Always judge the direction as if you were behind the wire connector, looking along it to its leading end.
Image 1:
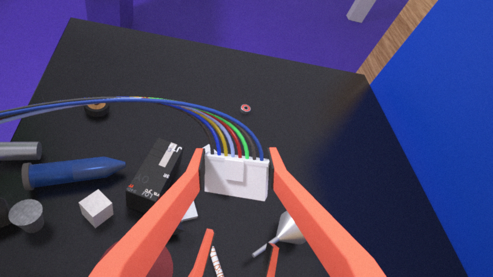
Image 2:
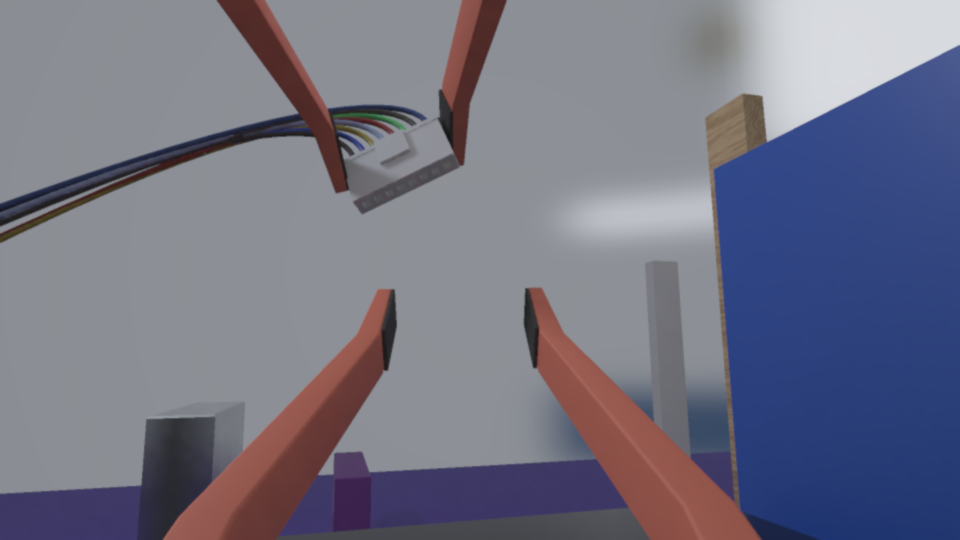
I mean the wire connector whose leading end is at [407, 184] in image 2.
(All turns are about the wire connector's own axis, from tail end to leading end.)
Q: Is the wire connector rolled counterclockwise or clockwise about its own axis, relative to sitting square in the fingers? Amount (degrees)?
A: 18° clockwise

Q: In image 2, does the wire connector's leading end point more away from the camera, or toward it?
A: toward

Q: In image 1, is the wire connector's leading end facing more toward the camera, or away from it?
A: away
